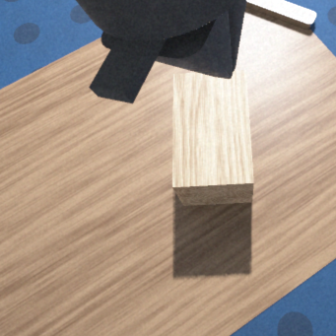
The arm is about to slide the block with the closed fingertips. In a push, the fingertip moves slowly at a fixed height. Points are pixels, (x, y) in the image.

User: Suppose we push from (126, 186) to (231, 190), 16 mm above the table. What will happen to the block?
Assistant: It slides, and turns counterclockwise by about 45° (seen from above).

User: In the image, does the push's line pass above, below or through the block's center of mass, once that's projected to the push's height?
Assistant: Below it

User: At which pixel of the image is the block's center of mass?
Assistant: (214, 139)

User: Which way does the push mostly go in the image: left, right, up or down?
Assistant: right
